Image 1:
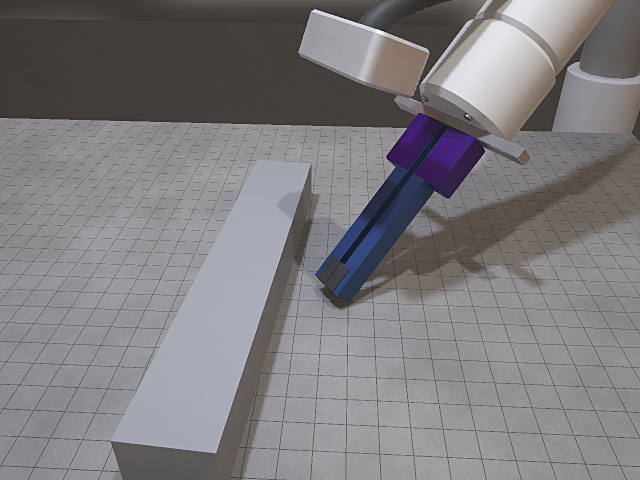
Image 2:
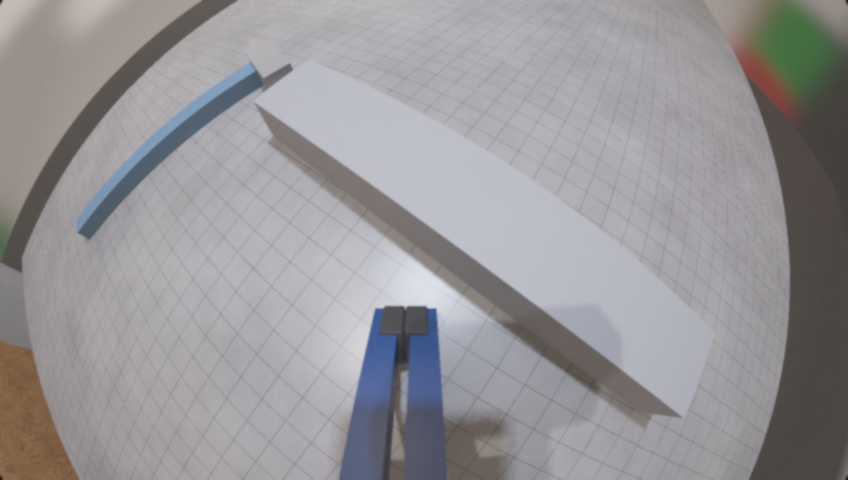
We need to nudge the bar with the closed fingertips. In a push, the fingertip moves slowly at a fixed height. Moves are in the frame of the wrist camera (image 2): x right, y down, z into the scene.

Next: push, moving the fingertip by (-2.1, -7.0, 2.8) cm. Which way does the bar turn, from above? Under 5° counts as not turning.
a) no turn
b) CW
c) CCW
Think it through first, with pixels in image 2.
The push goes from (406, 321) to (366, 160).
In image 2, it goes mostly up.
The center of mass is at (468, 213). Projected to the push's height, it's at (466, 221).
The push's line passes left of the center of mass.
Pushing up, left of the center of mass, turns it clockwise.
Answer: b
